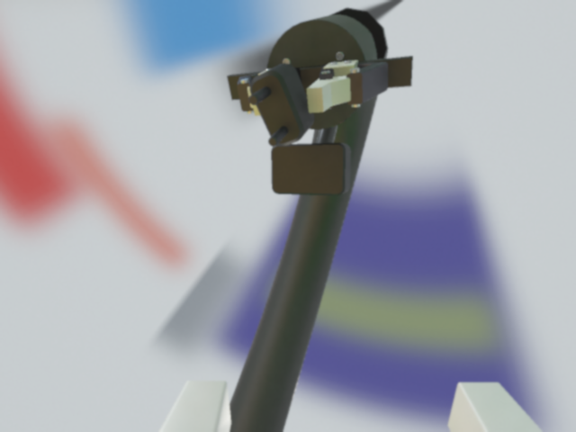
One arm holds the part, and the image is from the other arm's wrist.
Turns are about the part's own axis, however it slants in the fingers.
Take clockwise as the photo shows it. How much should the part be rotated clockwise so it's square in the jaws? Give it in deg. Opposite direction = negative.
+17.3
